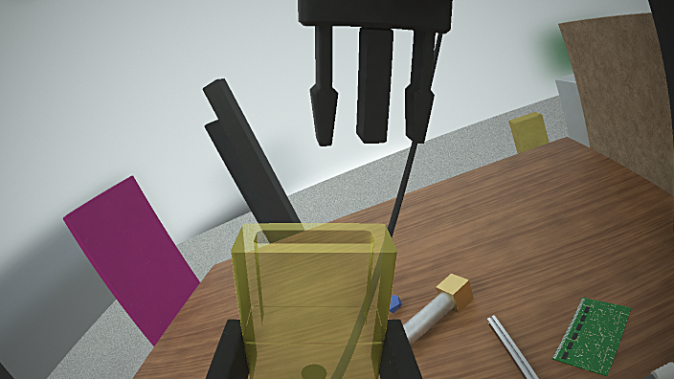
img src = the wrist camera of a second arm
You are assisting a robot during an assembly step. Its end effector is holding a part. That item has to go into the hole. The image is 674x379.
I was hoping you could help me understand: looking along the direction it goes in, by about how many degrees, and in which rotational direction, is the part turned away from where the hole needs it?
8° counterclockwise
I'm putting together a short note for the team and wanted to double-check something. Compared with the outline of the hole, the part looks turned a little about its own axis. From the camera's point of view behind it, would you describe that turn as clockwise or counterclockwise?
Counterclockwise
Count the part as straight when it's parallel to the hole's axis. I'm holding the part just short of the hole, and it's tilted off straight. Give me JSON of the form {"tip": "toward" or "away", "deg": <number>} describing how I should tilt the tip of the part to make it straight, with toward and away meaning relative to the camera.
{"tip": "toward", "deg": 11}
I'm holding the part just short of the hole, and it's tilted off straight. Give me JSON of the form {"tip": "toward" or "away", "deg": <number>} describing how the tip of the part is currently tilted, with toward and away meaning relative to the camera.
{"tip": "away", "deg": 11}
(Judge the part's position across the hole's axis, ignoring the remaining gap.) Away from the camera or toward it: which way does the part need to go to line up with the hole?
toward
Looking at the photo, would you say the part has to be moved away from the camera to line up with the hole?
No
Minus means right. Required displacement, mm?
12.3 mm
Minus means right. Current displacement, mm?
-12.3 mm
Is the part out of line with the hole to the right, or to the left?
right
